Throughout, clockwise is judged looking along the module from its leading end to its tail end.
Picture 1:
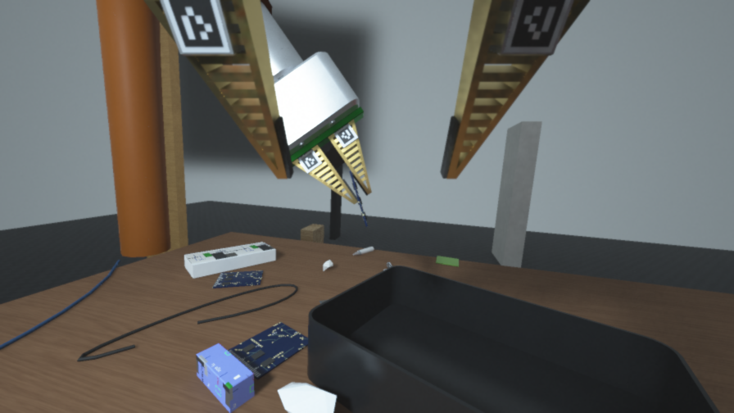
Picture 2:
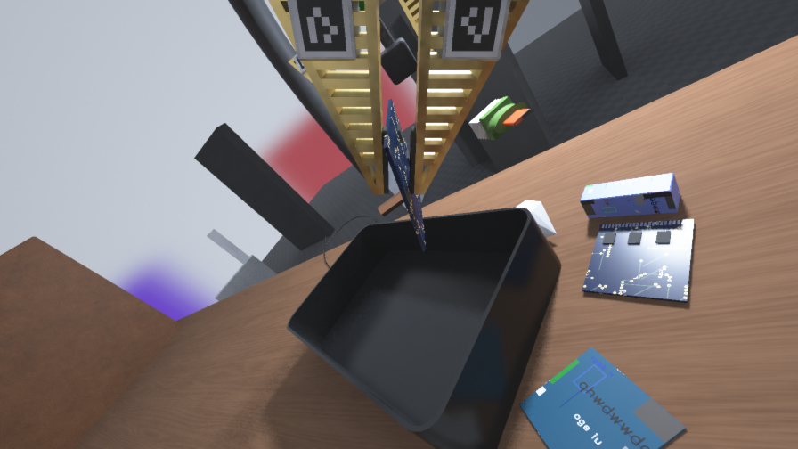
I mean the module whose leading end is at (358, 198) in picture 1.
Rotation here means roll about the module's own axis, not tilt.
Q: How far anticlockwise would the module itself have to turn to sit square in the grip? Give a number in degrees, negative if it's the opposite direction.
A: +18.3
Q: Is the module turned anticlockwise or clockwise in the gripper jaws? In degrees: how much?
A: clockwise, 18.3 degrees
